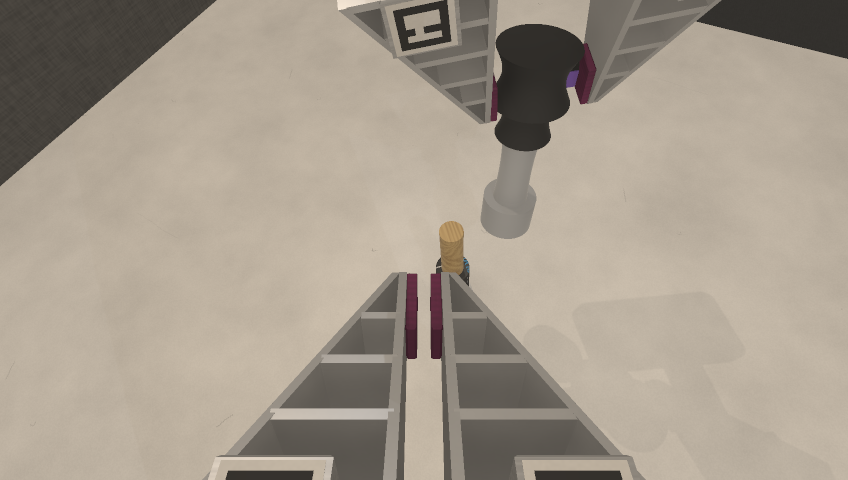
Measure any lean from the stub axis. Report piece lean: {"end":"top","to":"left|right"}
{"end":"top","to":"right"}
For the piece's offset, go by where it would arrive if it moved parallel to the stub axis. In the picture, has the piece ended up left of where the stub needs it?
No
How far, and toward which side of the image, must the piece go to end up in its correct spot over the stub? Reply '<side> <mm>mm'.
left 24mm
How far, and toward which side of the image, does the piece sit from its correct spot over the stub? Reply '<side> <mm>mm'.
right 24mm
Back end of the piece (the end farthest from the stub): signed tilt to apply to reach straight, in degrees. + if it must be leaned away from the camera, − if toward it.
-9°
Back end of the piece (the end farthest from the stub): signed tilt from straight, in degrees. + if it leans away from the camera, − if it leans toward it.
9°
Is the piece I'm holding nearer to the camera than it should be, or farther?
It's farther than it should be.
